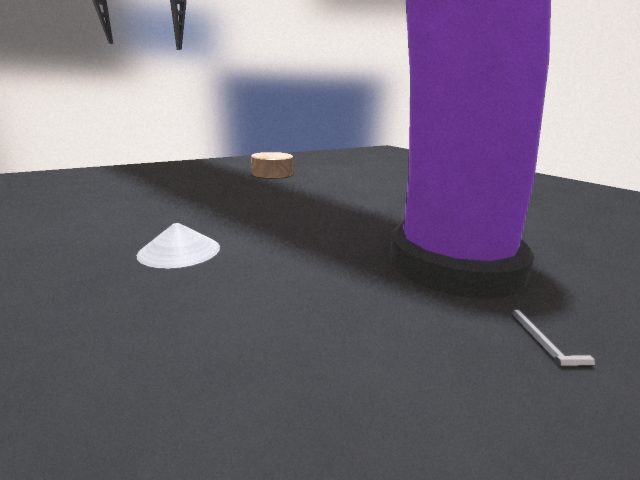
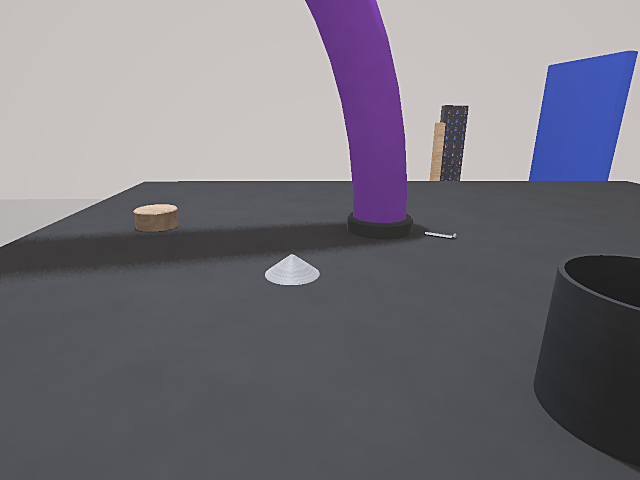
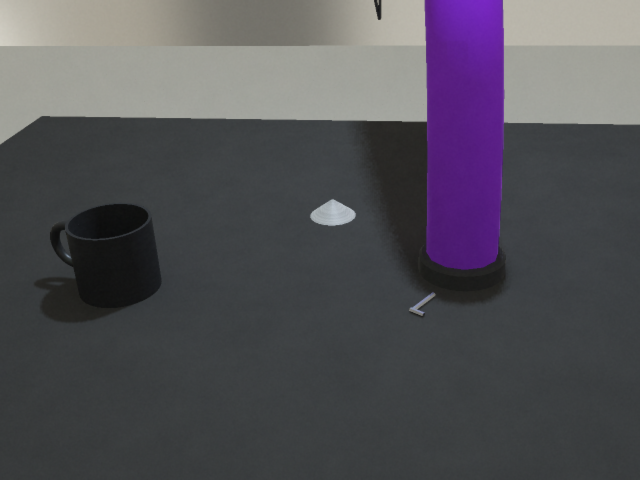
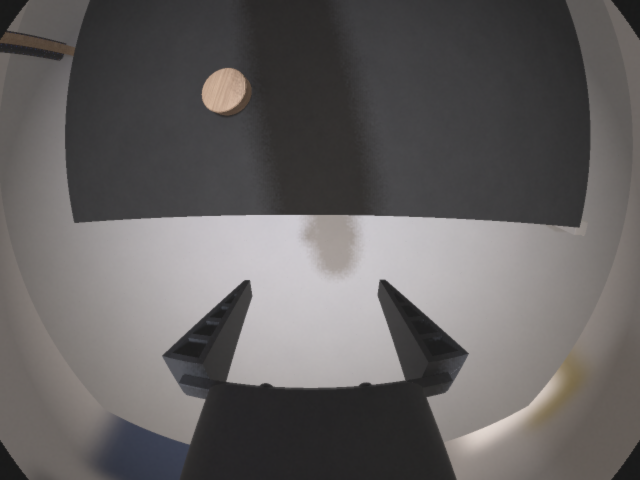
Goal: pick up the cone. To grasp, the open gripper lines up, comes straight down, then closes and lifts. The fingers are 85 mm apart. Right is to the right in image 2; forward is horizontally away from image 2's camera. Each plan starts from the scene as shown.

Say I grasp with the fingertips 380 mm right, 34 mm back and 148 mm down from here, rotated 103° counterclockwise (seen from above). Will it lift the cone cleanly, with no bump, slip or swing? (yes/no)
no

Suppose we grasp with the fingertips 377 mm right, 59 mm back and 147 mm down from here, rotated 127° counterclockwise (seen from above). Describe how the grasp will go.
It slips out as the fingers close.
